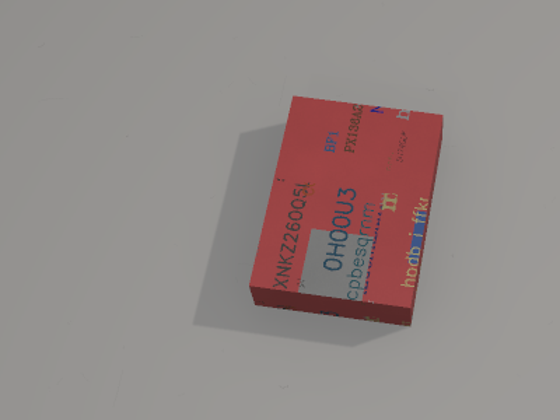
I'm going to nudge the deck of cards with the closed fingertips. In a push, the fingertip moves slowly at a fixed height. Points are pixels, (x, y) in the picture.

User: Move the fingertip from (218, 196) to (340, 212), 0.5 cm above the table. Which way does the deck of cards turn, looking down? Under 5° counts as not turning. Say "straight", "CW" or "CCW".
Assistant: straight
